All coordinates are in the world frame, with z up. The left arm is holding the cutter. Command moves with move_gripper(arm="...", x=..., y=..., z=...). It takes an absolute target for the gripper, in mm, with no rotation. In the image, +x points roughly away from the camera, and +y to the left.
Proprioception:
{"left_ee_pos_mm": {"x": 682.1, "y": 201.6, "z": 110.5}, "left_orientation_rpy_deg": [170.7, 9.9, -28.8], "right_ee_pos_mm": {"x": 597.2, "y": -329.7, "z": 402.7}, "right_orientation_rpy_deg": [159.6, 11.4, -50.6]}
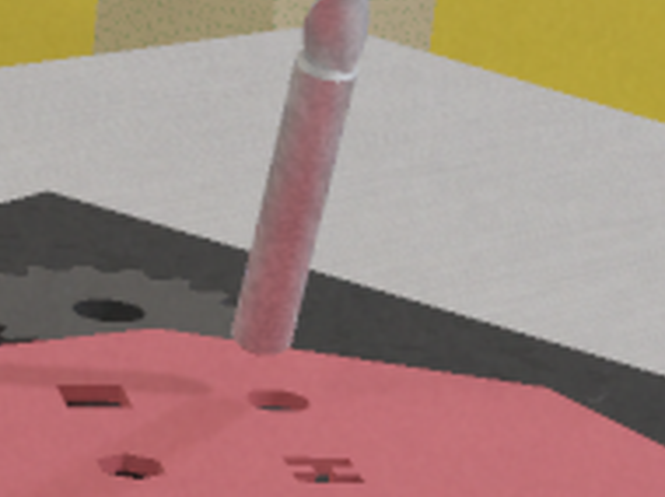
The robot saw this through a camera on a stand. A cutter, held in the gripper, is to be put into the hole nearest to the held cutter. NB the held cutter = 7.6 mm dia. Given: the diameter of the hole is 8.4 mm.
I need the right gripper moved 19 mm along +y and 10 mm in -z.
move_gripper(arm="right", x=597.2, y=-310.7, z=392.7)
